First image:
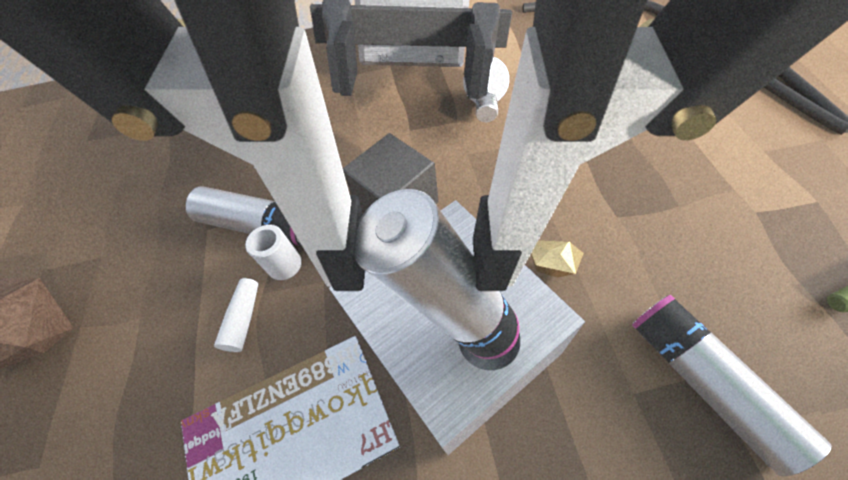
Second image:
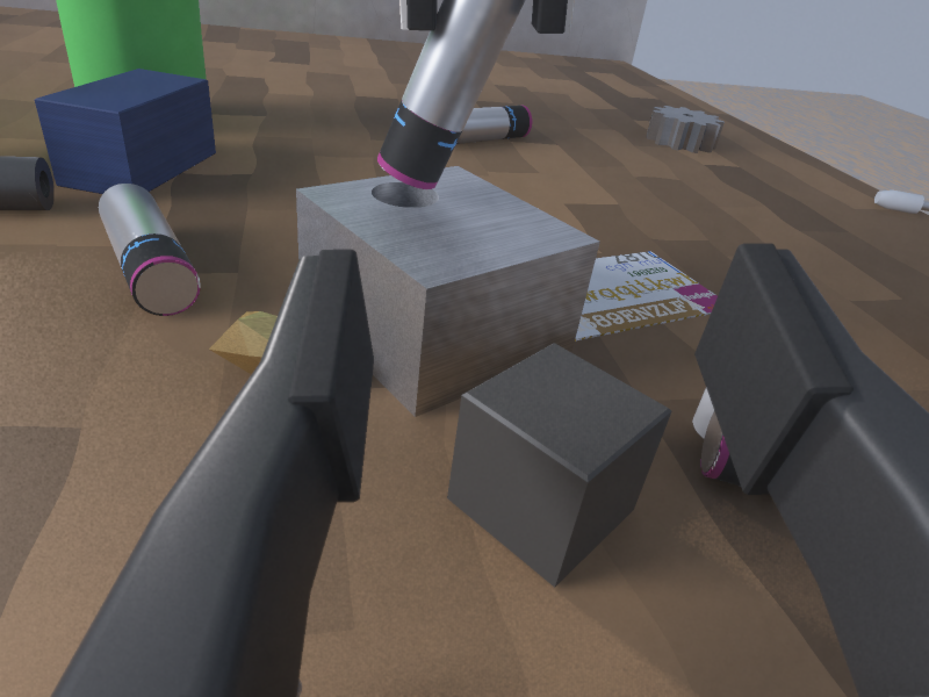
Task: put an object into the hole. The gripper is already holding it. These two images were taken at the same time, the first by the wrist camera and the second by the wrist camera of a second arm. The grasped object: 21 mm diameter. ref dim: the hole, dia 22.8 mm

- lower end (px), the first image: (489, 329)
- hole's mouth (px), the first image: (488, 338)
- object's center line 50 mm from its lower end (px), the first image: (431, 268)
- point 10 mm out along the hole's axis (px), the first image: (490, 329)
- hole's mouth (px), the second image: (405, 194)
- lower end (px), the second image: (406, 172)
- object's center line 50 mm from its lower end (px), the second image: (475, 19)
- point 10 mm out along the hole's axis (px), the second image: (407, 165)
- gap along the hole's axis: 7.8 mm
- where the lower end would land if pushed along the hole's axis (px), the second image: (405, 195)
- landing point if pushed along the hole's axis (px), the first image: (488, 336)
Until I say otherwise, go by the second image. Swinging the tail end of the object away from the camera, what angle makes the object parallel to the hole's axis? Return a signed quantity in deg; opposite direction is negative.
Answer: 1
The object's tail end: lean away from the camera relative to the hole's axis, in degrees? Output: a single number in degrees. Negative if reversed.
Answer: -1
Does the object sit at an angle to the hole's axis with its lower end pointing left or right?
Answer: left
